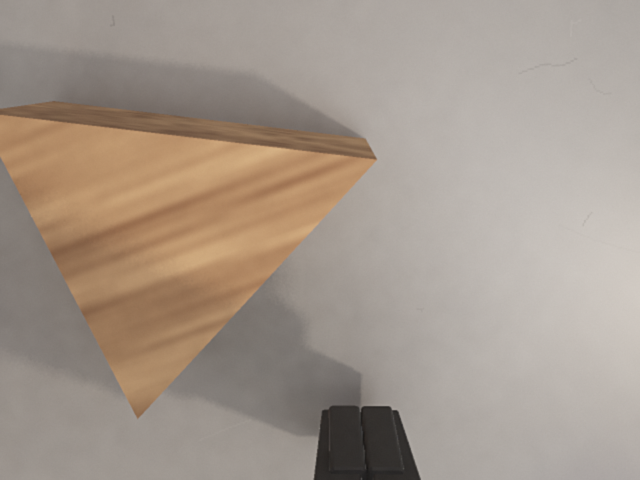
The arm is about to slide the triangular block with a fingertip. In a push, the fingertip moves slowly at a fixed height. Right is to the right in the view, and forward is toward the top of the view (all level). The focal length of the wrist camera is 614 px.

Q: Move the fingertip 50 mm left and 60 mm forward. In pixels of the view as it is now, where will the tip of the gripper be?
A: [151, 220]

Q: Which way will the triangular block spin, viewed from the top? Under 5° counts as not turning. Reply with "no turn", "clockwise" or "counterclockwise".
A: clockwise

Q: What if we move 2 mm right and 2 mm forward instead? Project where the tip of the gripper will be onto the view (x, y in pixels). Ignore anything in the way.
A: [368, 433]

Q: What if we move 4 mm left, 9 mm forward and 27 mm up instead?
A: [346, 478]
